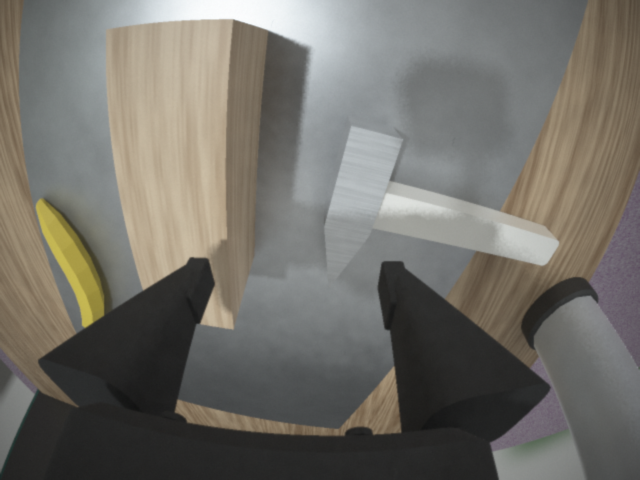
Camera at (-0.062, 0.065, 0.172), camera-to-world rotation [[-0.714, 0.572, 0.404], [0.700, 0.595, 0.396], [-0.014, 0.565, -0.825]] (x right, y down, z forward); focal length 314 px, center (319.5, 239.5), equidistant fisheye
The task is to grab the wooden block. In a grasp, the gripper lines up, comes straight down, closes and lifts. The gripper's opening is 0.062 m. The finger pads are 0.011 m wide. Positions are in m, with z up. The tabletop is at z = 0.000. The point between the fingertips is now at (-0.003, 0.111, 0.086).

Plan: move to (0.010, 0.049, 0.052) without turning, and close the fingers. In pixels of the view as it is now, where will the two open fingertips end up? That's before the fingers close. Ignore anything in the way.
(120, 159) and (245, 150)

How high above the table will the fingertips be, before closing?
0.052 m

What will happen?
It's held firmly, and lifts cleanly.

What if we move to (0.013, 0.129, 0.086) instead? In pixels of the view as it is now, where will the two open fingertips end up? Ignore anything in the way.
(228, 316) and (375, 319)

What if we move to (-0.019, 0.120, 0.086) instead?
(258, 263) and (429, 265)

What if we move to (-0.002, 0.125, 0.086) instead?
(240, 292) and (399, 295)

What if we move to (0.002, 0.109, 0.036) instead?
(232, 211) and (354, 212)

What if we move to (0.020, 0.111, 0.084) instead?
(187, 295) and (333, 301)

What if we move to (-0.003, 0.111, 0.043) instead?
(238, 214) and (366, 215)

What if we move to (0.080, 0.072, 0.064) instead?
(101, 281) and (193, 289)

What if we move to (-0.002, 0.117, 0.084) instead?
(226, 278) and (386, 281)
